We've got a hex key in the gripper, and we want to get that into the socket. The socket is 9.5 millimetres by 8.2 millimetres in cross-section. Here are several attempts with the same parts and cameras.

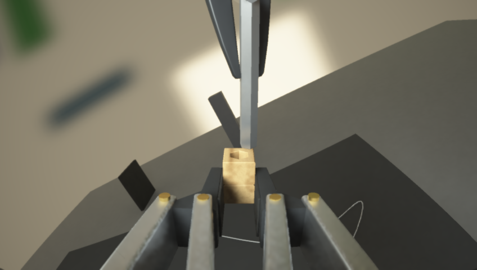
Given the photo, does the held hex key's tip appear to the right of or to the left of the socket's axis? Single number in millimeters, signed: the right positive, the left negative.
4.6
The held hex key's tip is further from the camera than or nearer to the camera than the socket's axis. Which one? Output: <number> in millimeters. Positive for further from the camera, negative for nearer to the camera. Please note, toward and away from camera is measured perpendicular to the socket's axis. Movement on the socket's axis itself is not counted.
9.6
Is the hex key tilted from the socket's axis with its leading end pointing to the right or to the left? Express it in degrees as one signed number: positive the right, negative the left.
0

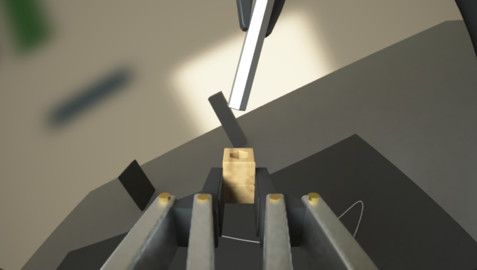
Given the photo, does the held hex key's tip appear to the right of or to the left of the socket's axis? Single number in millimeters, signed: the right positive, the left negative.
-1.3
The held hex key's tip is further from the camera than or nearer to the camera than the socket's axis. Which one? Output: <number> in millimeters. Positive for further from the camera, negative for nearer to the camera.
0.4
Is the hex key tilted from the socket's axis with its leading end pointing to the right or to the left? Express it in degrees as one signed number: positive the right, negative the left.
-14
